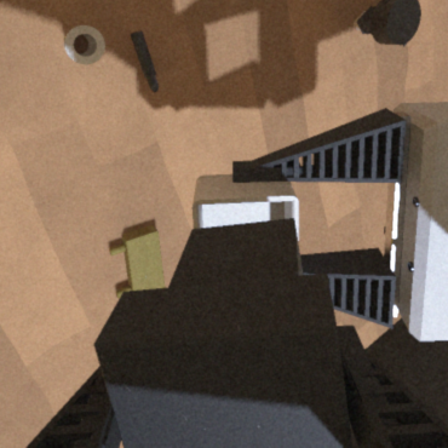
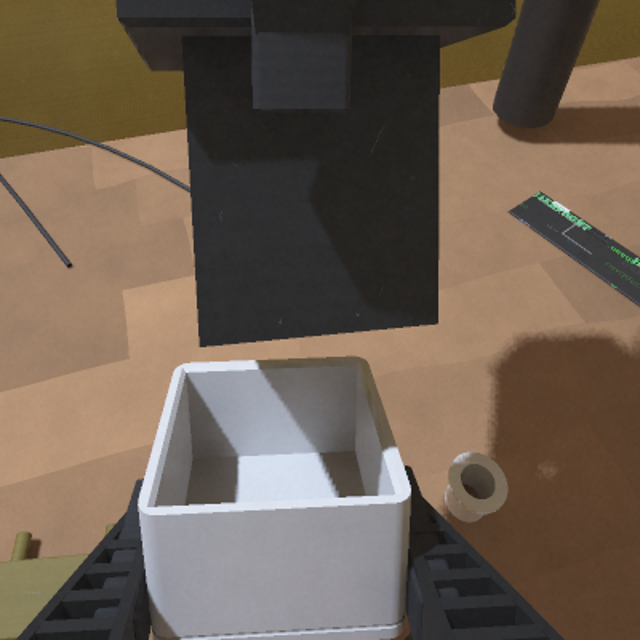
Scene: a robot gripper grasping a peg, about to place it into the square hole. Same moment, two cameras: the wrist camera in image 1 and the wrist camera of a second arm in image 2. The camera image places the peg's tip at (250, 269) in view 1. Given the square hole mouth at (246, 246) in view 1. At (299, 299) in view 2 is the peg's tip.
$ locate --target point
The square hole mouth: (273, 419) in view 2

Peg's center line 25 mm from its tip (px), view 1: (245, 312)
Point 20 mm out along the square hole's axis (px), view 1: (249, 271)
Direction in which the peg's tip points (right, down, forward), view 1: [0.09, -0.24, 0.97]
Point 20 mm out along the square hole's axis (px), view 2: (270, 334)
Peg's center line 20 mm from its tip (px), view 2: (296, 200)
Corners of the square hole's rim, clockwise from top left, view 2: (185, 369), (356, 361), (395, 490), (153, 502)
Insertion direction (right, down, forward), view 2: [0.02, 0.96, 0.27]
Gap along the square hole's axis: 27.6 mm
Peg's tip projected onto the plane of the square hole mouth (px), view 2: (301, 418)
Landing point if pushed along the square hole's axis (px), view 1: (246, 234)
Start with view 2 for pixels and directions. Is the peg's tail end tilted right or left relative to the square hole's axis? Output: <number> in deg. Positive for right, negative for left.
-1
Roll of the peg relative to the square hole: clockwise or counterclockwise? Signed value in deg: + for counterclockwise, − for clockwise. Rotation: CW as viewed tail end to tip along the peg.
8
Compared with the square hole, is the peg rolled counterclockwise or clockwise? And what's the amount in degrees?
8° counterclockwise
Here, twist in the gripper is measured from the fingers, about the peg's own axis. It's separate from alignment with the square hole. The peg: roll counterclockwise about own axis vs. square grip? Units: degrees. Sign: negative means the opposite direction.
8
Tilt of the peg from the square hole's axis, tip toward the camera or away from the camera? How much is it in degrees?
8° toward
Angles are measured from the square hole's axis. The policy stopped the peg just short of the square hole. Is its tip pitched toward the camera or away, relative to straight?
Its tip is pitched toward the camera.
